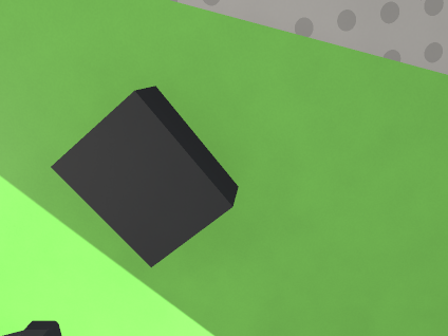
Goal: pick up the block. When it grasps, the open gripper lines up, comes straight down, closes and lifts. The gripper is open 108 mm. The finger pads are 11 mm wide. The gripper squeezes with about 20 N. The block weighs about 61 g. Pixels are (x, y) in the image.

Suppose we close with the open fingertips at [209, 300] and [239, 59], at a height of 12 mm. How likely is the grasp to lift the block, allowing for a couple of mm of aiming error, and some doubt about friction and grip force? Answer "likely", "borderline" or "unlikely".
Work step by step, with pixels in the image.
Way in: clear.
The fingers overlap it by 16 mm from their tips.
They meet a corner or a slope.
That's too steep for friction to hold.
Answer: unlikely
